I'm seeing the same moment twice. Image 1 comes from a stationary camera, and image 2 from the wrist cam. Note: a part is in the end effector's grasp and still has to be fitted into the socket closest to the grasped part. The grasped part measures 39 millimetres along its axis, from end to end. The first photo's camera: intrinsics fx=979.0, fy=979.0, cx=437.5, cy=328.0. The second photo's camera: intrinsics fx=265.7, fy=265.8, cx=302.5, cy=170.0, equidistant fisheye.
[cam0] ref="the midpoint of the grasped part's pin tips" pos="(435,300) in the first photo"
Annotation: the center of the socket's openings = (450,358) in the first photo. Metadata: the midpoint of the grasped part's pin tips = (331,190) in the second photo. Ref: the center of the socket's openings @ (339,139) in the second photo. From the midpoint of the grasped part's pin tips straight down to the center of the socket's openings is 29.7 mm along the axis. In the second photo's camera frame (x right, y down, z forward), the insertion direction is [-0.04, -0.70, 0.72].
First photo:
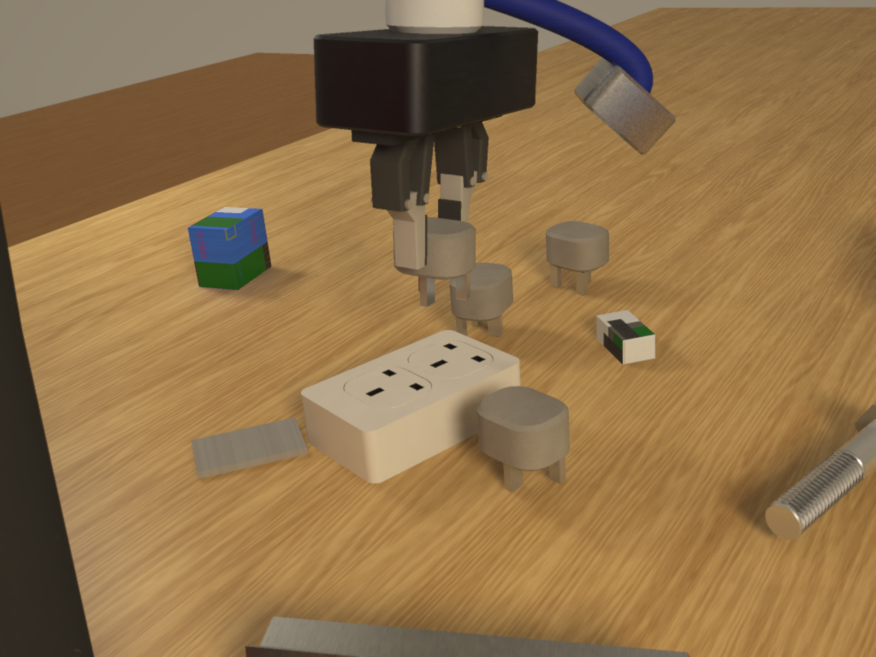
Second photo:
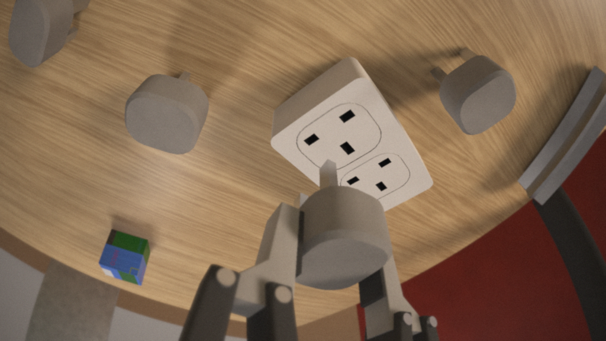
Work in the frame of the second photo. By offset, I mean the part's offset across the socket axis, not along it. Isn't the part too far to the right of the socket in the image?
No

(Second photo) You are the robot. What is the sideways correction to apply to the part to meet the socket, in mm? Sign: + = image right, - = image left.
+8.3 mm

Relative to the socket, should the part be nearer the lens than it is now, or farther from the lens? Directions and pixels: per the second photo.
Nearer

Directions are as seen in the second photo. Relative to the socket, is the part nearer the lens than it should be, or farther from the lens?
Farther

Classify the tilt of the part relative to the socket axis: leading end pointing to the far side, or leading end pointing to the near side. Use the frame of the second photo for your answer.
far side

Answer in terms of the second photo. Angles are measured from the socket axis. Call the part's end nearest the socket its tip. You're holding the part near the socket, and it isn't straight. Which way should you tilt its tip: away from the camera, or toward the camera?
toward

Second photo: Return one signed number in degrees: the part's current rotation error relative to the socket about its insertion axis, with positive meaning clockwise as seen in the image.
-21

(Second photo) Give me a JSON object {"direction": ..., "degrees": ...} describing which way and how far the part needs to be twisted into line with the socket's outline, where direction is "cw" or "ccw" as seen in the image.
{"direction": "cw", "degrees": 21}
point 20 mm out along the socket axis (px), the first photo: (447,323)
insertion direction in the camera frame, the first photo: [0.08, 0.91, 0.41]
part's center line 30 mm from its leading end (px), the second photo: (335,247)
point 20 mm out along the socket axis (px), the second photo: (345,166)
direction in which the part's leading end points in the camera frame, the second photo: [0.03, -0.64, 0.77]
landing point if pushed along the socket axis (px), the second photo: (325,148)
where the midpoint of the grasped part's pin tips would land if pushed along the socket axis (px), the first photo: (439,353)
